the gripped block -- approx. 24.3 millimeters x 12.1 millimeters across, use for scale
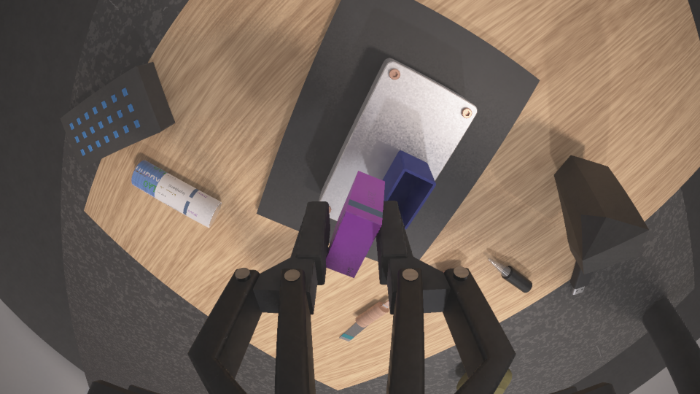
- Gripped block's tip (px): (361, 199)
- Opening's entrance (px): (405, 201)
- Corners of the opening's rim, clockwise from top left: (405, 171), (433, 184), (404, 227), (378, 216)
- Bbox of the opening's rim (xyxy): [378, 171, 433, 227]
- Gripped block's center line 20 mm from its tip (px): (355, 222)
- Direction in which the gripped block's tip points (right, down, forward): [0.13, -0.42, 0.90]
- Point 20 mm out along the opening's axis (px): (409, 224)
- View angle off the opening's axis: 31.4 degrees
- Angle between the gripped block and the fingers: 10.1 degrees
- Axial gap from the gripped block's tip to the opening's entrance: 13 mm
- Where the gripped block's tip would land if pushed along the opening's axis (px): (361, 185)
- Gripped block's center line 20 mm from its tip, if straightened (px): (359, 226)
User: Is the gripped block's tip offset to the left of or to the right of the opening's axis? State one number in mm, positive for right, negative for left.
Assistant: -20
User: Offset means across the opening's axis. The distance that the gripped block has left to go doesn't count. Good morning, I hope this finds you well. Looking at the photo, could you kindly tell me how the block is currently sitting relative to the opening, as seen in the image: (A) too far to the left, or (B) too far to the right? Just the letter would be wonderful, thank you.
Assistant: A
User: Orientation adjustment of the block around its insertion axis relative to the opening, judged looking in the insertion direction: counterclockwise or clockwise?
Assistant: clockwise
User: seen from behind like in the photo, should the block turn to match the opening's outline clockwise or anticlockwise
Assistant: clockwise
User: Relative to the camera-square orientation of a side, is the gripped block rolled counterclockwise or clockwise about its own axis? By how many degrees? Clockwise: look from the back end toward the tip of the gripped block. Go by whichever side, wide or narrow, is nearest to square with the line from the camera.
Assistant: 10.2 degrees clockwise
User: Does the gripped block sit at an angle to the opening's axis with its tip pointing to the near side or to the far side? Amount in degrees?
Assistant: 5.5 degrees to the far side
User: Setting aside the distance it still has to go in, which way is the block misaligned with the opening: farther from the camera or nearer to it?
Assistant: Nearer
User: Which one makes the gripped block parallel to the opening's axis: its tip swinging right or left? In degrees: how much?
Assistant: 3.6 degrees left
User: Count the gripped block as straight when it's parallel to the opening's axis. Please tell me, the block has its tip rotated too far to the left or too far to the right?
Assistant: Too far to the right.
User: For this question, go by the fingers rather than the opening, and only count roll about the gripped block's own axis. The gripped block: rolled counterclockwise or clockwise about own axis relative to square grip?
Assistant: Clockwise
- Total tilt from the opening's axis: 6.5 degrees
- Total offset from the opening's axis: 23 mm
